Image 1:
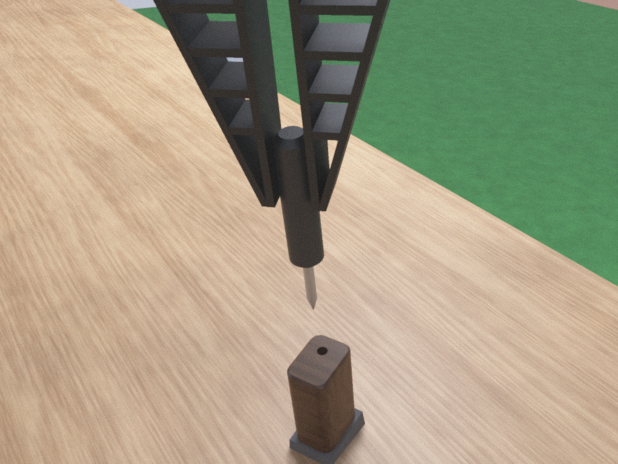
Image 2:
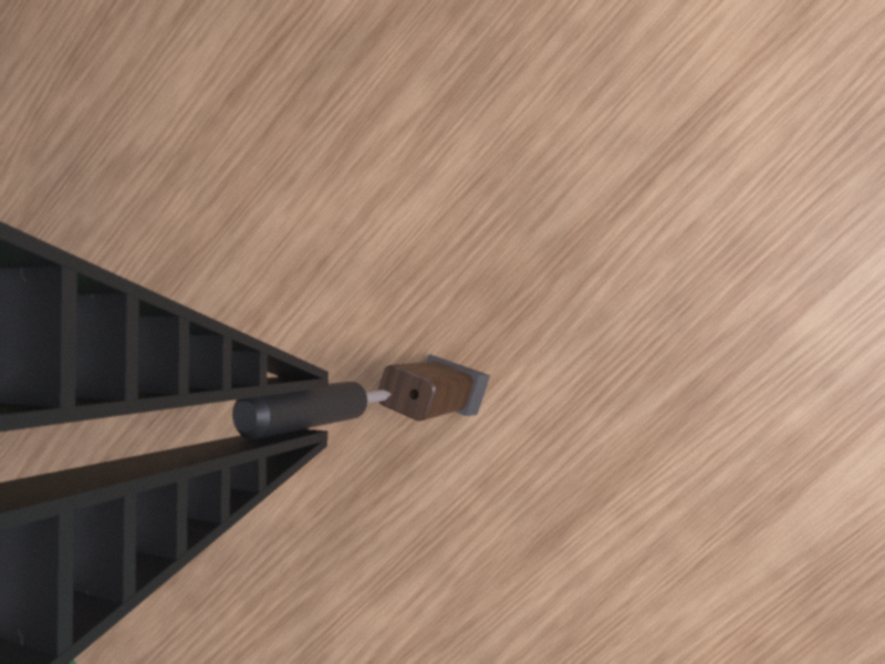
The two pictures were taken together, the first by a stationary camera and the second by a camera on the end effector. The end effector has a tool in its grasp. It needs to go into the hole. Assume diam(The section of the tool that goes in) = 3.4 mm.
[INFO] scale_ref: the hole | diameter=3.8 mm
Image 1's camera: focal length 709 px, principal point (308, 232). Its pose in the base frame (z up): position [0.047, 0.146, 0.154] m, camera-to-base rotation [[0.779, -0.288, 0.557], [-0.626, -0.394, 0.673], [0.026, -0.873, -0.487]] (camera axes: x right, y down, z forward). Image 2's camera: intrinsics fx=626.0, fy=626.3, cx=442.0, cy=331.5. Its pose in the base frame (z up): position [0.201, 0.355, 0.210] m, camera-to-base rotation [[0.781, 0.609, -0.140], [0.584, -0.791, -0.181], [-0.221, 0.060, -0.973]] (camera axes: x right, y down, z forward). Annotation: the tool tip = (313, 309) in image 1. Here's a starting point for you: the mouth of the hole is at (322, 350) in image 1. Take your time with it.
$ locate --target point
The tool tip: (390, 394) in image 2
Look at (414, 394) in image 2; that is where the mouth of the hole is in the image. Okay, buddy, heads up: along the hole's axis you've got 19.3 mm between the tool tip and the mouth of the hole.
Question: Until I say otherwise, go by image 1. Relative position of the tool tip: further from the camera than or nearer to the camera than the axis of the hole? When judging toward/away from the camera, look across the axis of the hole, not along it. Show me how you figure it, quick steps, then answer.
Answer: Image 1: leading end at (313, 309), hole at (322, 350)
Image 2: leading end at (390, 394), hole at (414, 394)
Let g be the gap along the axis, d the offset away from image 1's camera, and s the offset to the right in image 1
s ≈ -1.4 mm
In image 1 it looks 13.9 mm out along the axis: 0.66 g + 0.75 d = 13.9
In image 2 it looks 7.5 mm out along the axis: 0.46 g - 0.89 d - 0.08 s = 7.5
Solving: g = 19.2 mm, d = 1.6 mm
Final answer: Further
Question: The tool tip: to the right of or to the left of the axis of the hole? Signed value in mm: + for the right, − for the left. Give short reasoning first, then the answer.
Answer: Leading end at (313, 309), hole at (322, 350)
Gap along the axis ≈ 19.3 mm
Pushed straight in, it lands at (317, 348)
Its miss has a component of 4.1 px to the left
Scale that way ≈ 2.88 px/mm
Offset = 4.1 / 2.88 = 1.4 mm
Final answer: -1.4
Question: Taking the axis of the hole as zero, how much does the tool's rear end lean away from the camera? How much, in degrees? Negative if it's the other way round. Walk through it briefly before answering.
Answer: Leading end at (313, 309)
50 mm back along its center line: (297, 186)
If it were straight, that would be at (299, 186)
The difference has a component of 0.1 px further from the camera
At about 2.02 px/mm, that's 0.1 / 2.02 = 0.0 mm
Its rear end leans asin(0.0 / 50) = 0° that way
Final answer: 0
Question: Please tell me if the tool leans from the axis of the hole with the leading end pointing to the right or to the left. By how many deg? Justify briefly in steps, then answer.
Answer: Leading end at (313, 309)
50 mm back along its center line: (297, 186)
If it were straight, that would be at (299, 186)
The difference has a component of 1.6 px to the left
At about 3.49 px/mm, that's 1.6 / 3.49 = 0.5 mm
Its rear end leans asin(0.5 / 50) = 1° that way, so its leading end points to the right
Final answer: 1° right
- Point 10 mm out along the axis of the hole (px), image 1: (320, 331)
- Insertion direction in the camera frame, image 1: [0.08, 0.77, 0.63]
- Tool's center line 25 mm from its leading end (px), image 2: (348, 400)
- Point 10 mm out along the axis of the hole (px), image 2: (400, 396)
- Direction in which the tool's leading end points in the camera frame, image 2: [0.41, 0.02, 0.91]
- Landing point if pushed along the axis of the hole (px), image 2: (416, 389)
